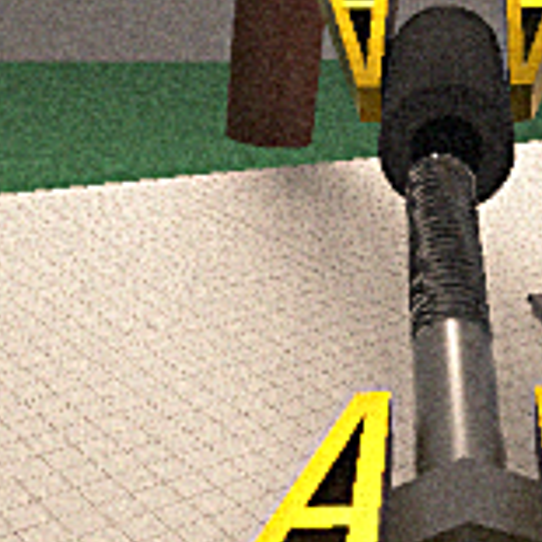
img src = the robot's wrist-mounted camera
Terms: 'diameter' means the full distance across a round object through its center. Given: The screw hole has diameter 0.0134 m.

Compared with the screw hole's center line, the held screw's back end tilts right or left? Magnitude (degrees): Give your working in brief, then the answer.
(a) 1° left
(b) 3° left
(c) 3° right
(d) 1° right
Tip at (439, 182)
50 mm back along its center line: (455, 396)
If it were straight, that would be at (439, 341)
The difference has a component of 16.6 px right
At about 7.59 px/mm, that's 16.6 / 7.59 = 2.2 mm
Its back end leans asin(2.2 / 50) = 3° that way, so its tip points left
Final answer: c
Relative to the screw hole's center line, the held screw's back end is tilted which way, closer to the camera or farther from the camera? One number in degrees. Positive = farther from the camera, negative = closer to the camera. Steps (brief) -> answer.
If it were straight, the held screw would be seen about 24° from end-on
It's seen about 35° from end-on
Its back end leans 35 - 24 = 11° farther from the camera, so its tip points closer to the camera
Final answer: 11
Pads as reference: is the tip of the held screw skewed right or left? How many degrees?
Left, 2°
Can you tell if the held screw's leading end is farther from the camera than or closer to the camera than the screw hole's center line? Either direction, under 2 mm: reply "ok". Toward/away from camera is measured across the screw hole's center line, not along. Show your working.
Tip at (439, 182), screw hole at (447, 150)
Gap along the axis ≈ 11.5 mm
Pushed straight in, it lands at (439, 155)
Its miss has a component of 5.0 px farther from the camera
Scale that way ≈ 5.11 px/mm
Offset = 5.0 / 5.11 = 1.0 mm
Final answer: ok
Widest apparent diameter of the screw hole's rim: 74 px
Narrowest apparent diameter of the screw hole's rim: 68 px
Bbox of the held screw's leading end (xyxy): [406, 154, 473, 209]
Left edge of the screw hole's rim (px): (410, 151)
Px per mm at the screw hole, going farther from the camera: 5.1
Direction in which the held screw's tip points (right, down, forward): [-0.07, -0.62, 0.78]
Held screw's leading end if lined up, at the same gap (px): (447, 176)
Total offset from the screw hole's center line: 1.6 mm
